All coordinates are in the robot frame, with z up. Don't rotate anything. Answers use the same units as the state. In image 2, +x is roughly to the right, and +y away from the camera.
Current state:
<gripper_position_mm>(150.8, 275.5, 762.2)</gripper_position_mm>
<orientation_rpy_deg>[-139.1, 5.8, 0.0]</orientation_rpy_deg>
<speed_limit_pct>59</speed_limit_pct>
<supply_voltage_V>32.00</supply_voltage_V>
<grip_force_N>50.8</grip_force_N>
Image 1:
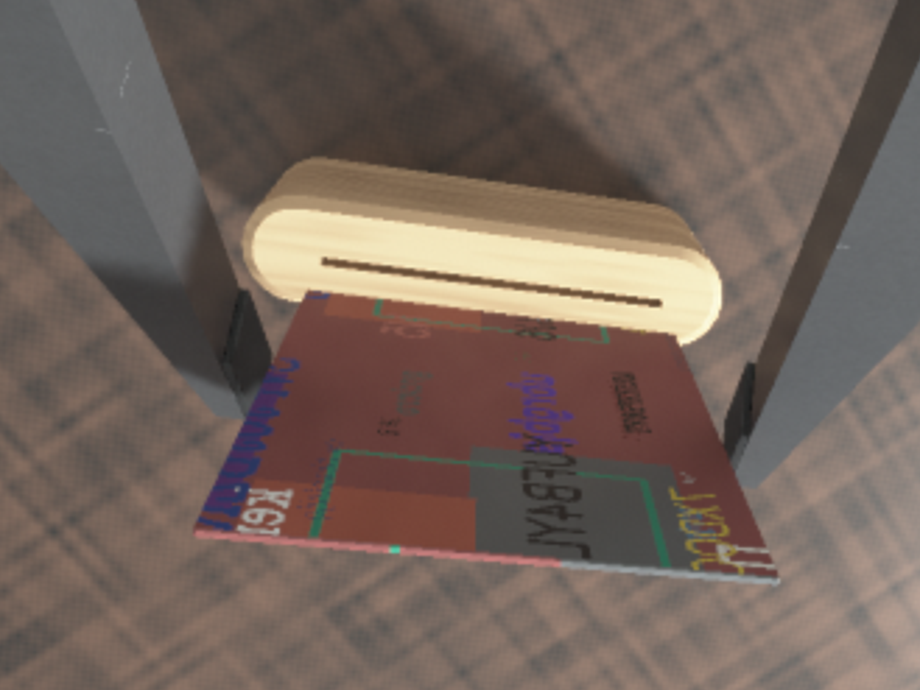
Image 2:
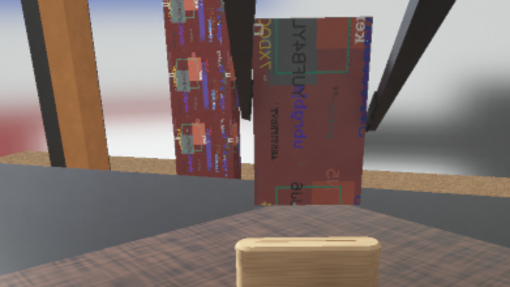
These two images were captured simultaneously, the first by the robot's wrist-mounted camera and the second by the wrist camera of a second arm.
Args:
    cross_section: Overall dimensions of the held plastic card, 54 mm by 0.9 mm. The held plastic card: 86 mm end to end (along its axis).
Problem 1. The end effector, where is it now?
(150.8, 275.5, 762.2)
